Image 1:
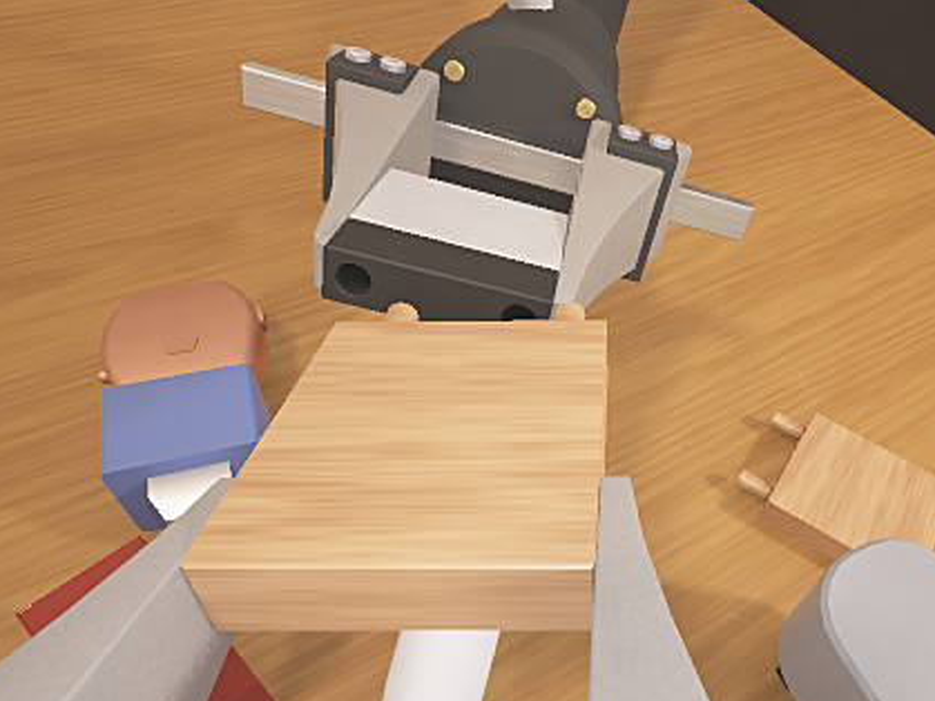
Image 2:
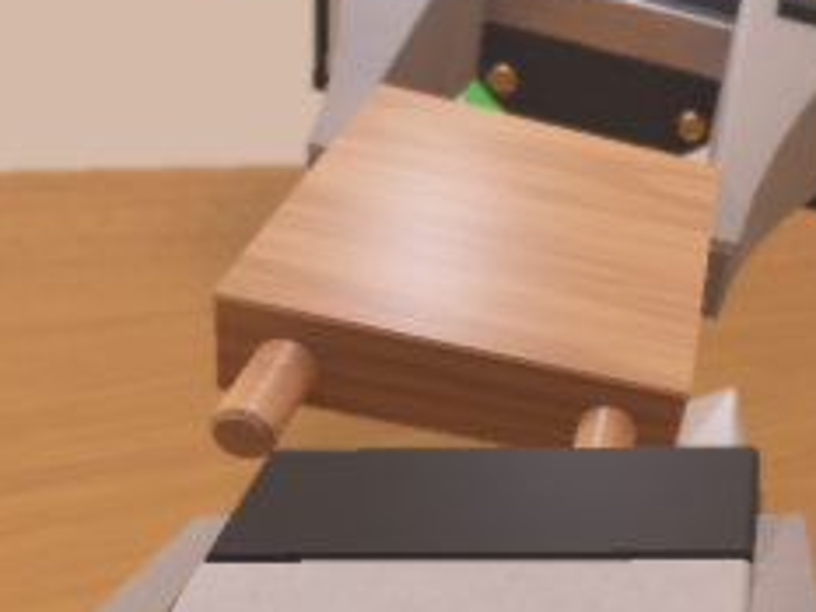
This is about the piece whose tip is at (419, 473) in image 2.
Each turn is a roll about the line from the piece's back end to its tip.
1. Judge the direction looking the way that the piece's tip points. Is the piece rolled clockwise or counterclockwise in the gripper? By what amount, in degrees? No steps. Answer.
0.0°

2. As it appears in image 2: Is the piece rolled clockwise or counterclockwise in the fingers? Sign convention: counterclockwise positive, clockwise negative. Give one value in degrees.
0.0
